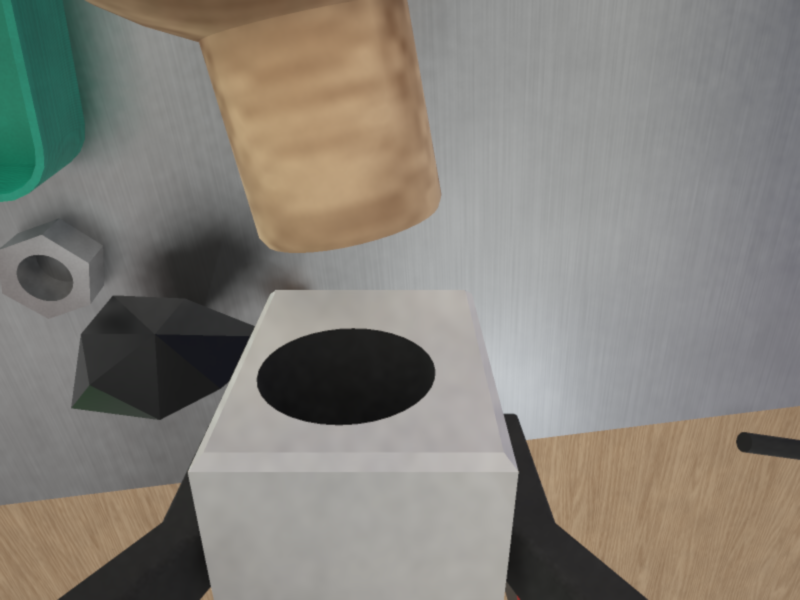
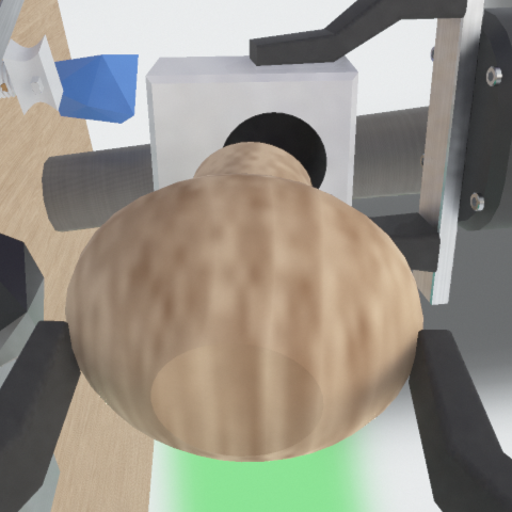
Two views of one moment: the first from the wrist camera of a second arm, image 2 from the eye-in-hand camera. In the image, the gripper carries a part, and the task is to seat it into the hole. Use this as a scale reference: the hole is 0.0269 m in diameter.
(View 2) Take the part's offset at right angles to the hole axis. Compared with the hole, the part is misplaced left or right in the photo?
Left
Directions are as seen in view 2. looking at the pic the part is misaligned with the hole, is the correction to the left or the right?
to the right
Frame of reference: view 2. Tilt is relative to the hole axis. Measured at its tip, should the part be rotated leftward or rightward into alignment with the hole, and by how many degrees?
Leftward, 3°
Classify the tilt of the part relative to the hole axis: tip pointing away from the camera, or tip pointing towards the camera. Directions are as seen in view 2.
Towards
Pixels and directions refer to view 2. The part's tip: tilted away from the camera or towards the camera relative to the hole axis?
Towards
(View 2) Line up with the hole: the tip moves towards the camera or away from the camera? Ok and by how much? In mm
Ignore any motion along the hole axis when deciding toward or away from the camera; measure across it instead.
Away, 1.4 mm
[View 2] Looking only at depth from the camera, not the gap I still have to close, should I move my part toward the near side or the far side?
Toward the far side.
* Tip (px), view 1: (352, 220)
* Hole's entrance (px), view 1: (347, 370)
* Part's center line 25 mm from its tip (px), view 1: (307, 33)
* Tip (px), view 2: (251, 192)
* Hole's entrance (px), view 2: (273, 164)
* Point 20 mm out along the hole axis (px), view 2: (276, 194)
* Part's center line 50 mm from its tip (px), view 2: (238, 372)
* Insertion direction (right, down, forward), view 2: [0.02, -0.38, 0.93]
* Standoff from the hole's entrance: 21.9 mm
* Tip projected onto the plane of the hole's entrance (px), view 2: (251, 160)
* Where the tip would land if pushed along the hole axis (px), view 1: (356, 351)
